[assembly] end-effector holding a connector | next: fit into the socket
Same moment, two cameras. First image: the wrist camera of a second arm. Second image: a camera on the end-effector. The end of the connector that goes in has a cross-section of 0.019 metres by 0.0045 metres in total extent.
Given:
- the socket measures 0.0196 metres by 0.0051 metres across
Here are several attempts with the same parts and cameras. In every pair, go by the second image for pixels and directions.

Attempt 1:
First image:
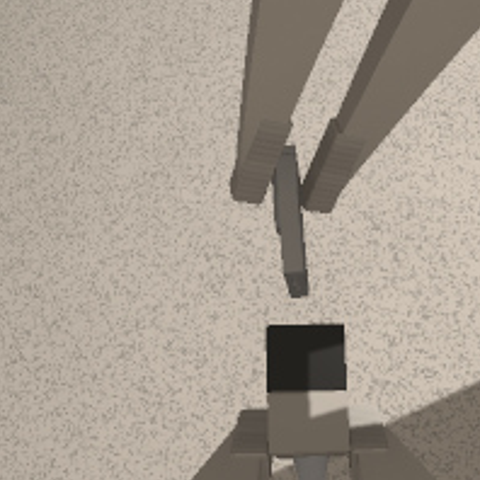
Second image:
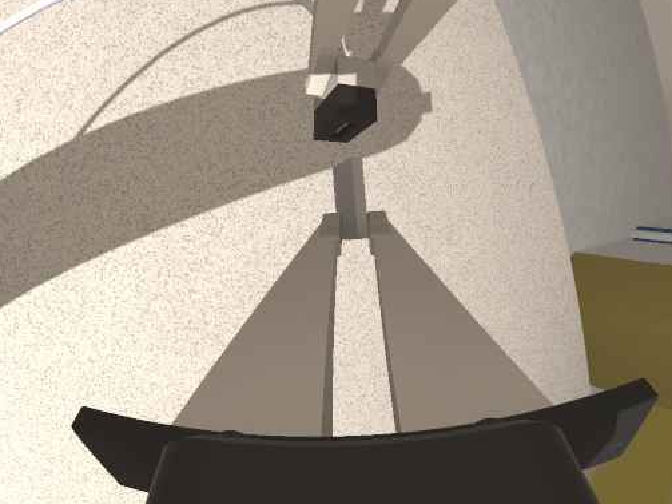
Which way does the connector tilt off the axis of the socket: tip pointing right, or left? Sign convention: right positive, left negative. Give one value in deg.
-3

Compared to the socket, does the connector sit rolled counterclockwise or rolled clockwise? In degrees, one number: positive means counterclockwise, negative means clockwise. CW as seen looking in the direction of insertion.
-3

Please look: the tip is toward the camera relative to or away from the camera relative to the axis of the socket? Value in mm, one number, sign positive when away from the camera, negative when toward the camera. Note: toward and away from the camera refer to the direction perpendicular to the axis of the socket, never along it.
+2.3

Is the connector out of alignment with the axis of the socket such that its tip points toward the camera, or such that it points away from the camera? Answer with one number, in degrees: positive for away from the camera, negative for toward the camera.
-3

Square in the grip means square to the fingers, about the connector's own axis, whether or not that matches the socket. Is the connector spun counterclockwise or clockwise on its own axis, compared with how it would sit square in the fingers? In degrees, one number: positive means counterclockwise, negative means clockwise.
-26

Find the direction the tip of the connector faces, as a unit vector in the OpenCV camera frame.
[-0.10, -0.99, 0.11]

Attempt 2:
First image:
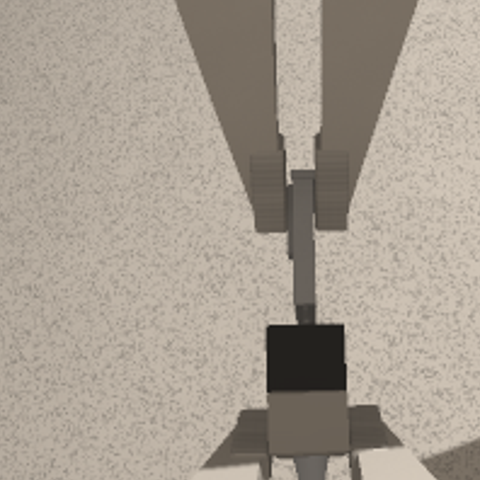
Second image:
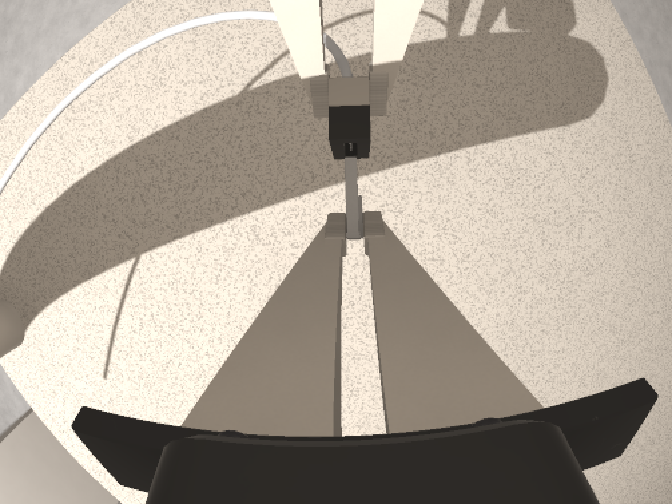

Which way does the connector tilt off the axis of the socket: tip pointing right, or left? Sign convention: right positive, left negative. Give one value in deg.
0

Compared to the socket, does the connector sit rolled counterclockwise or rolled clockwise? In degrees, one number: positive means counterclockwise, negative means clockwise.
0

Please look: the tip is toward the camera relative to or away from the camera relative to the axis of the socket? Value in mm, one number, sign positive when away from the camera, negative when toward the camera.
0.0

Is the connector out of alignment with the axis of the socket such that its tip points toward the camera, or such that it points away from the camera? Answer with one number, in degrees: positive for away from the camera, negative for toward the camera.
0

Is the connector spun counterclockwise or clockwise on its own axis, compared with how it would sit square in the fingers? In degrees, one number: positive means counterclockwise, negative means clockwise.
0

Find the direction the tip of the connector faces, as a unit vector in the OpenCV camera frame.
[-0.06, -0.98, 0.17]

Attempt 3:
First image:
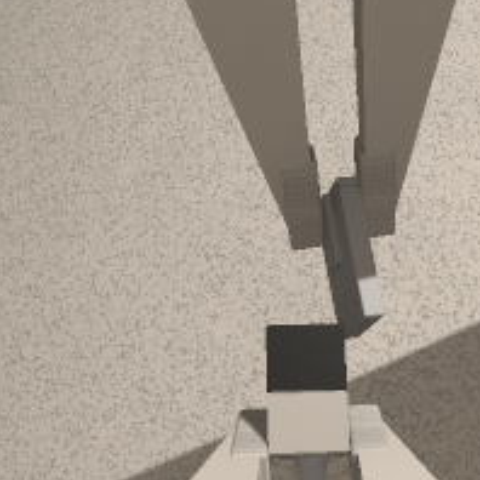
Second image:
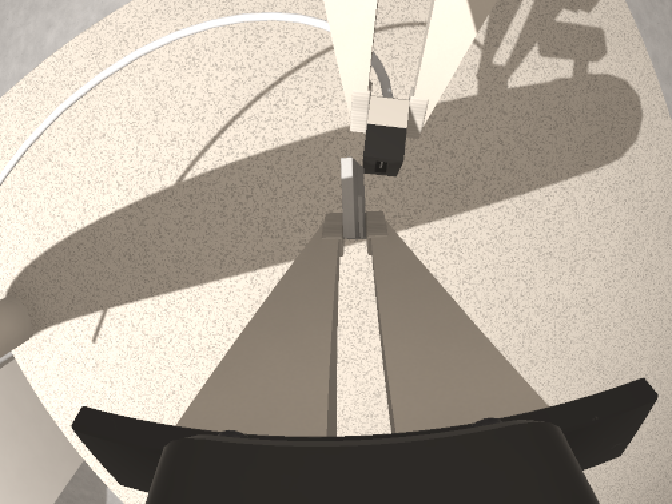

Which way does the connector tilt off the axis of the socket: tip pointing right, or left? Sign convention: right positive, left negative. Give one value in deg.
-9

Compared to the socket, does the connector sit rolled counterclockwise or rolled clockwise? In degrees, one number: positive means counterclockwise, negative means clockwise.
+13

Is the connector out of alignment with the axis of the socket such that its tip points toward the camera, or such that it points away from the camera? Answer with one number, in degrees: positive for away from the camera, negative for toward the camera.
0

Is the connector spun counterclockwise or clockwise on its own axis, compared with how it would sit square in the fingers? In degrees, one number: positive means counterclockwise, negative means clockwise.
+13

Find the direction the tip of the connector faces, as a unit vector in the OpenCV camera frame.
[-0.06, -0.98, 0.17]
